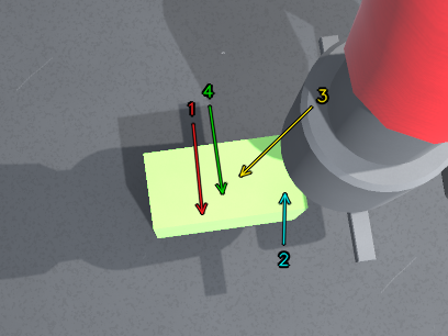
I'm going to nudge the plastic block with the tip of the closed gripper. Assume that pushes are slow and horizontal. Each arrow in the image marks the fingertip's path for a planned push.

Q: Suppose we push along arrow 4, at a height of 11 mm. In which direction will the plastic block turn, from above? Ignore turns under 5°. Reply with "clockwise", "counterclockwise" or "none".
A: none
